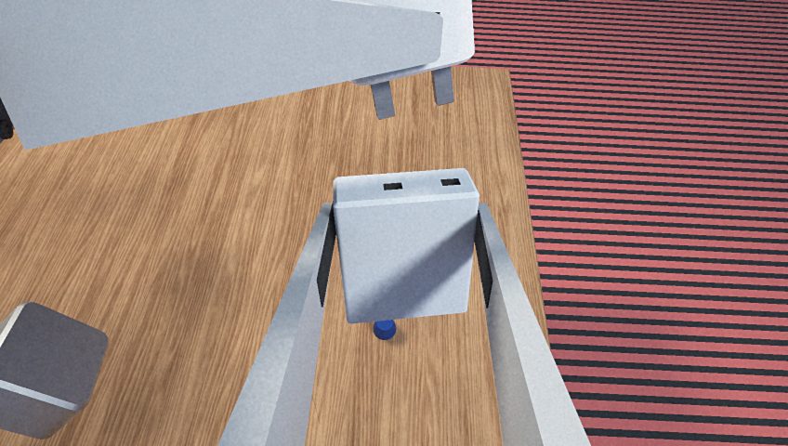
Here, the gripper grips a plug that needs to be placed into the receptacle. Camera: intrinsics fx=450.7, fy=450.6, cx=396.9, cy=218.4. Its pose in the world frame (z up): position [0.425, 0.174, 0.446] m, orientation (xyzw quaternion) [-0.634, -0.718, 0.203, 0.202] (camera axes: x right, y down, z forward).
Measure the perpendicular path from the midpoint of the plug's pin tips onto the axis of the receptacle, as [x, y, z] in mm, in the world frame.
[9.8, 3.3, 4.0]
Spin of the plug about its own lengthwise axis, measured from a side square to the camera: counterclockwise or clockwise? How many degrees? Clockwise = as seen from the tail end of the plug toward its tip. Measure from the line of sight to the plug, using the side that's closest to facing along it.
Counterclockwise, 10°
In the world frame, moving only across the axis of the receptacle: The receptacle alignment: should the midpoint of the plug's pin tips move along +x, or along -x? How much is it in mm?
+x, 9.8 mm
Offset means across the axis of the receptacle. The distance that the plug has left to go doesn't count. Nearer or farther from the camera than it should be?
farther
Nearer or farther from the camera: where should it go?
nearer
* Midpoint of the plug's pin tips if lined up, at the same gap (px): (423,121)
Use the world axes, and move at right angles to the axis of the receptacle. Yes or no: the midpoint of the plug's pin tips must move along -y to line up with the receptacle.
No
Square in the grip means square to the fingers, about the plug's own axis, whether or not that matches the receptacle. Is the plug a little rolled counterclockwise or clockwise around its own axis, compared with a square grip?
Clockwise
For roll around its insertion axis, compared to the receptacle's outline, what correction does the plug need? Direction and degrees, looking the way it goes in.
Clockwise 5°
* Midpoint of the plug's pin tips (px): (415,109)
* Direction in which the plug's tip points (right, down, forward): [0.16, 0.79, 0.60]
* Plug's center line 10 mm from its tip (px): (411,83)
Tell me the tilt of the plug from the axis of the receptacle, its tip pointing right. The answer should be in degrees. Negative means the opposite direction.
8
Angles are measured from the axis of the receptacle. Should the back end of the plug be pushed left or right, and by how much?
Right, 8°
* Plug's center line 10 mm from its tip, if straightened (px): (415,82)
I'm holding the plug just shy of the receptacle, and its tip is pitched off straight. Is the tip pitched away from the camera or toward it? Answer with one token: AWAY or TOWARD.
AWAY
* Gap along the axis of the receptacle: 25.1 mm
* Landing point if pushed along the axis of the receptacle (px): (414,170)
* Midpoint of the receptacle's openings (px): (421,184)
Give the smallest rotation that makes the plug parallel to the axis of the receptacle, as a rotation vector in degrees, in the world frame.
[-8, -2, -3]
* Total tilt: 9°
